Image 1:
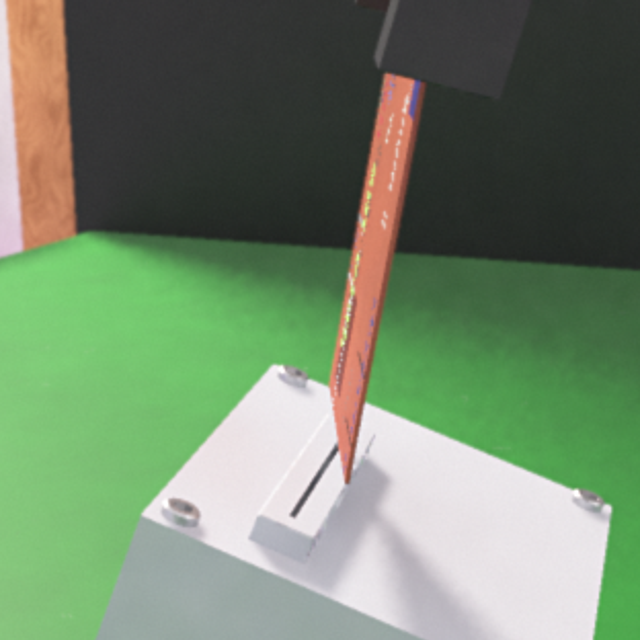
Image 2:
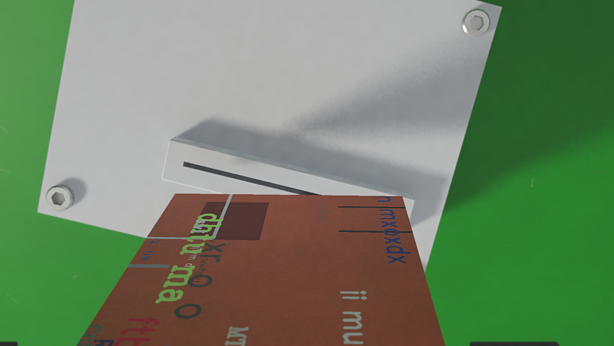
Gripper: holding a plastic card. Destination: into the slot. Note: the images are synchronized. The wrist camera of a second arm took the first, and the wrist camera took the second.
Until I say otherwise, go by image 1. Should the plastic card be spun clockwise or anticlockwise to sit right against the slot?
clockwise
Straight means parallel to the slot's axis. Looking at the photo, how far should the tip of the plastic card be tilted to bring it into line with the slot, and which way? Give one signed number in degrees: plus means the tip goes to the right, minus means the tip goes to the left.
-12°
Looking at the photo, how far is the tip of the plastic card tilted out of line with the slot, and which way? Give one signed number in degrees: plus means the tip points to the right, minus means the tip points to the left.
12°
